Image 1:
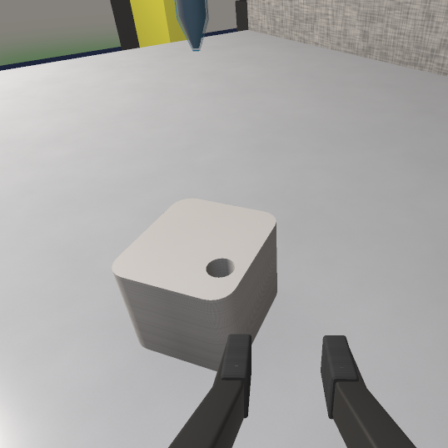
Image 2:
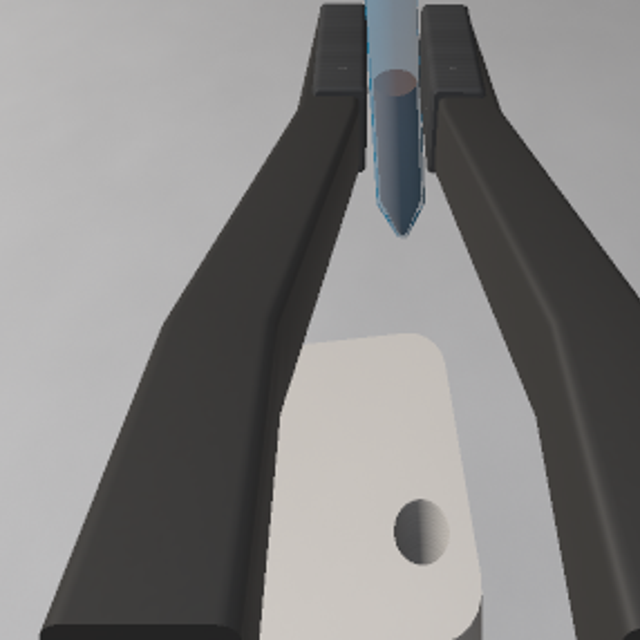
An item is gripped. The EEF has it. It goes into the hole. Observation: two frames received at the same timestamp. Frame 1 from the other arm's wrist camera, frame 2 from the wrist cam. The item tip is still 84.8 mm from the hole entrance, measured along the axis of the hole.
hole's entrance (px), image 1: (220, 267)
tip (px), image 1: (196, 50)
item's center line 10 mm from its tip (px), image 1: (192, 12)
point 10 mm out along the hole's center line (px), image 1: (218, 249)
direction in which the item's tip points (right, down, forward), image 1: [0.00, 0.80, 0.60]
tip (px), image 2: (402, 233)
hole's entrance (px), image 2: (421, 531)
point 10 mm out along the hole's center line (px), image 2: (420, 503)
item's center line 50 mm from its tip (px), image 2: (391, 5)
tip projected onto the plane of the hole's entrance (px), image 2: (417, 510)
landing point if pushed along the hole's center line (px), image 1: (223, 261)
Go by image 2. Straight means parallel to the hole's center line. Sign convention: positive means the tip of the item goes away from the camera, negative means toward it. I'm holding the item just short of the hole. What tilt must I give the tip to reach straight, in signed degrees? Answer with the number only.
2
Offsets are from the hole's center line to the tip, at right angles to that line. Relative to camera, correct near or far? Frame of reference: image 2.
Near
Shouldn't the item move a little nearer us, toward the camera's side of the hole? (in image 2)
Yes
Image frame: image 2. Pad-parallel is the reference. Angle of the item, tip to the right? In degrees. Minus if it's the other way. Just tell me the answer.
4
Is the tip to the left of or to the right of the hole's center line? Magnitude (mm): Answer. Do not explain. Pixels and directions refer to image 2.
left, 1 mm
